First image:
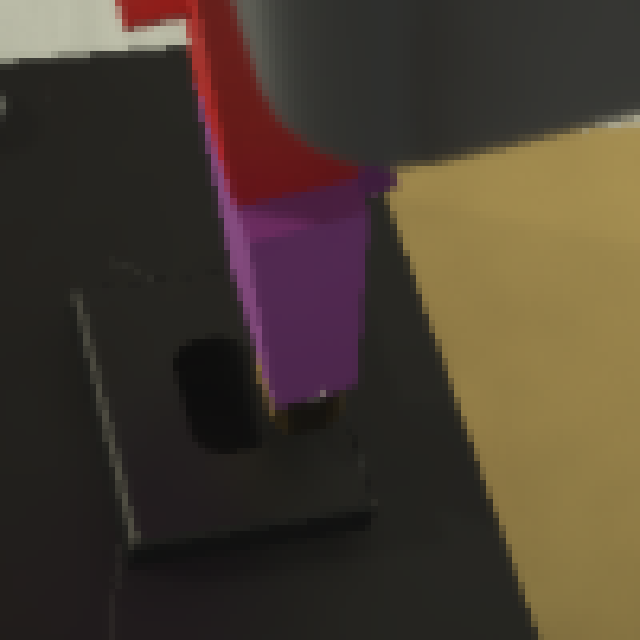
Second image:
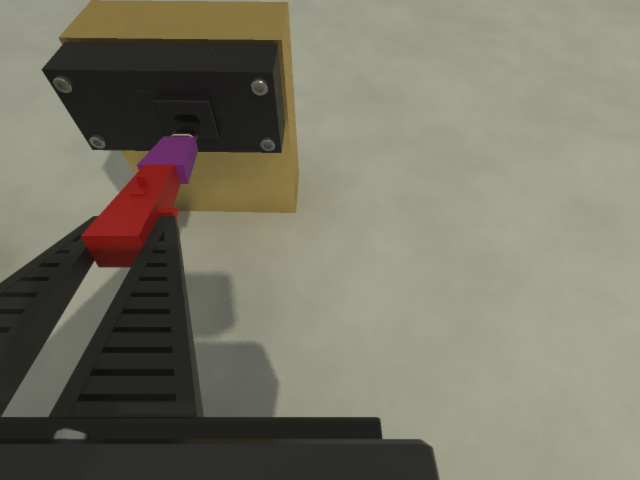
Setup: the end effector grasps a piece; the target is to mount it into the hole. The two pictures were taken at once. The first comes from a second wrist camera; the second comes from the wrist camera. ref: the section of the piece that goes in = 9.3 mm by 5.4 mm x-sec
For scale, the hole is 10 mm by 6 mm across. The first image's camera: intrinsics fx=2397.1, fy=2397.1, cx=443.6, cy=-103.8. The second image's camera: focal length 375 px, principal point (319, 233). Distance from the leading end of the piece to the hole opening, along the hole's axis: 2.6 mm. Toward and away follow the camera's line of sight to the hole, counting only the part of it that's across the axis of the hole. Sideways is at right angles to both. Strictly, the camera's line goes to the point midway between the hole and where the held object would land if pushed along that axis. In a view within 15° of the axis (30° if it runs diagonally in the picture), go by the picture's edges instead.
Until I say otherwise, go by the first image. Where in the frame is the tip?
(297, 380)
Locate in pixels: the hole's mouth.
(221, 394)
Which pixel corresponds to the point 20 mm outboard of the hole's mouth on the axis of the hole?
(266, 231)
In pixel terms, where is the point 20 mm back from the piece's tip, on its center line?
(284, 221)
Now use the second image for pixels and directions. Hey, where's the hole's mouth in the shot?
(187, 120)
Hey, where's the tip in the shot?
(186, 135)
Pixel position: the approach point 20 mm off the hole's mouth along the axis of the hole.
(174, 154)
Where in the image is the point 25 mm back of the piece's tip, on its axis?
(167, 167)
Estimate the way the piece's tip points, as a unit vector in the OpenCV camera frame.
[0.00, -0.66, 0.75]
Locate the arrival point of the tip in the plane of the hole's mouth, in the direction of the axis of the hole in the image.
(187, 131)
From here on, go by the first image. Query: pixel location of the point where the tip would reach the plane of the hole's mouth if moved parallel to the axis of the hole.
(291, 399)
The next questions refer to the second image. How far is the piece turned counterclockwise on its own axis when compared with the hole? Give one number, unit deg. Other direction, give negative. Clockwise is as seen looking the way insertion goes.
0
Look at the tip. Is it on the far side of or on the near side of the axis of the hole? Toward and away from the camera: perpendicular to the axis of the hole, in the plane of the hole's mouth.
far side
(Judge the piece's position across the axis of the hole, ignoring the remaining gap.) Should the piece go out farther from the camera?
No
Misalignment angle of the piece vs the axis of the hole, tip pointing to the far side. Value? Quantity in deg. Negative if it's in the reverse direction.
12
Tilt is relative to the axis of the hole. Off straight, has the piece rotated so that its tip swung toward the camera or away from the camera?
Away from the camera
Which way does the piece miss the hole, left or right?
right
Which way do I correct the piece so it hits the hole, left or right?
left
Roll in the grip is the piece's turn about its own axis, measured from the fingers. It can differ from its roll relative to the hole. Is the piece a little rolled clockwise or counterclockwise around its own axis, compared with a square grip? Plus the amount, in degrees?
0°
